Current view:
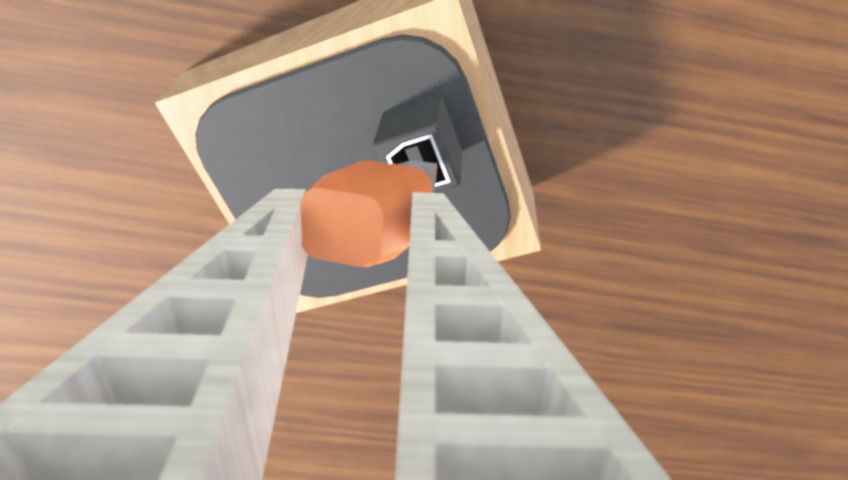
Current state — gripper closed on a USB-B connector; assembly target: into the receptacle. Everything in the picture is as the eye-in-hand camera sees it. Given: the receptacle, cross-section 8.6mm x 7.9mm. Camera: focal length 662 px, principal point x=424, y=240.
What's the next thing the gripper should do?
Tilt the USB-B connector's rear end 16.0 degrees right and 15.3 degrees away from the camera, pivoting on its tip. Turn it 21.9 degrees counterclockwise, as seen from its rear end. Then guide it straight in.
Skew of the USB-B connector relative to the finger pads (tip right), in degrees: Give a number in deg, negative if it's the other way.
+16.9
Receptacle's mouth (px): x=417, y=165
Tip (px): x=414, y=184
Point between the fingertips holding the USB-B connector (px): x=360, y=217
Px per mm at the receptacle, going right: 5.7
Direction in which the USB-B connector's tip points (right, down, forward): [0.30, -0.26, 0.92]
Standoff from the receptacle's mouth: 6.3 mm
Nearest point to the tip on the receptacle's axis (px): x=414, y=183
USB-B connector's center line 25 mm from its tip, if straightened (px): x=399, y=273
